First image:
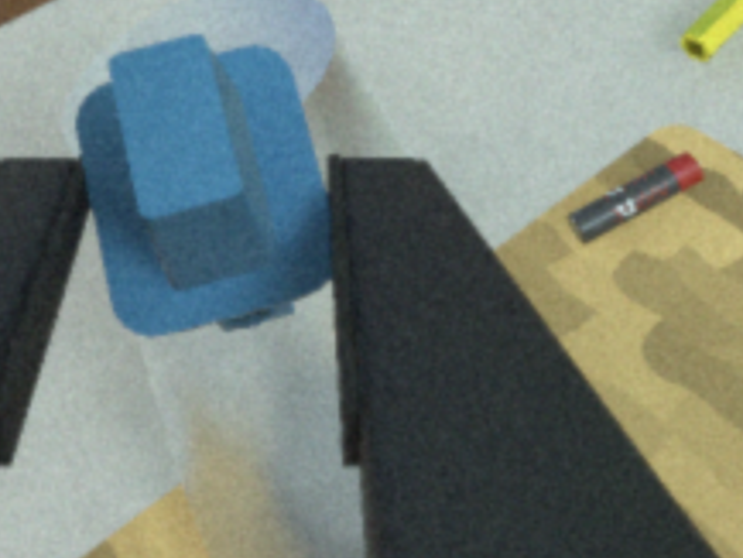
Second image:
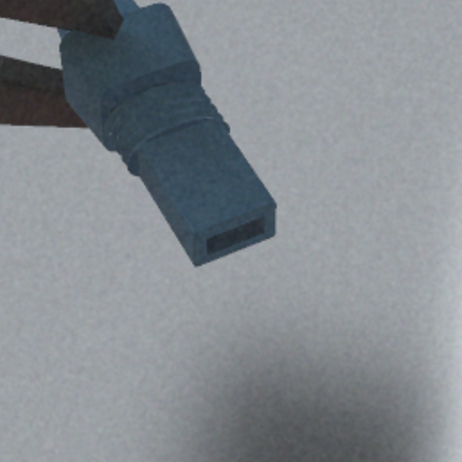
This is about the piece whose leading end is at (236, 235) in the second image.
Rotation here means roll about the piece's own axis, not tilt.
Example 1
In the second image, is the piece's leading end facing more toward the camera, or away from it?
toward

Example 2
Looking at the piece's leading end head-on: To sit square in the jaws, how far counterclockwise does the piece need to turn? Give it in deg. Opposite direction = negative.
15

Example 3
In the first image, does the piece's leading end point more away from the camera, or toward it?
away

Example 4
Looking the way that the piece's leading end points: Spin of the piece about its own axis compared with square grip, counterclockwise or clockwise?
counterclockwise

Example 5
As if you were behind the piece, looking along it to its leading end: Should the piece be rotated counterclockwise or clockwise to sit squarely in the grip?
clockwise
